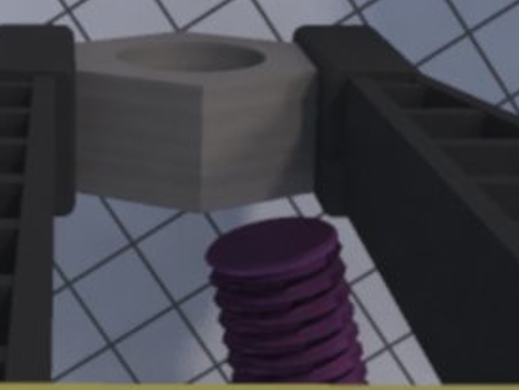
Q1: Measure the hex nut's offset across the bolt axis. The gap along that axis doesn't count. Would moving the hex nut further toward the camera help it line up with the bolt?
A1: No
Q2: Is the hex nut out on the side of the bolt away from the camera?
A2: No
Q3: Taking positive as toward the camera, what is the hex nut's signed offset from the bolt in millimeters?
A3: +2 mm
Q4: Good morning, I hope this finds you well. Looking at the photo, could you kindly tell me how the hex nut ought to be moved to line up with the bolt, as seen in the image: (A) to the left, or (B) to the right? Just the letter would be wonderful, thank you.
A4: B
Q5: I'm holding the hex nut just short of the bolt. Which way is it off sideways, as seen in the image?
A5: Left.
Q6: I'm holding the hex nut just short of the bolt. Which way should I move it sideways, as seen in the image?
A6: Right.
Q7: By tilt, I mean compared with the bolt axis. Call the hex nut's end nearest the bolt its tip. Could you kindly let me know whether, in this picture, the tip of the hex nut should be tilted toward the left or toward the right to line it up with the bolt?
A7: The tip should be tilted toward the right.
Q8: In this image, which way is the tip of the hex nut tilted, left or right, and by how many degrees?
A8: Left, 13 degrees
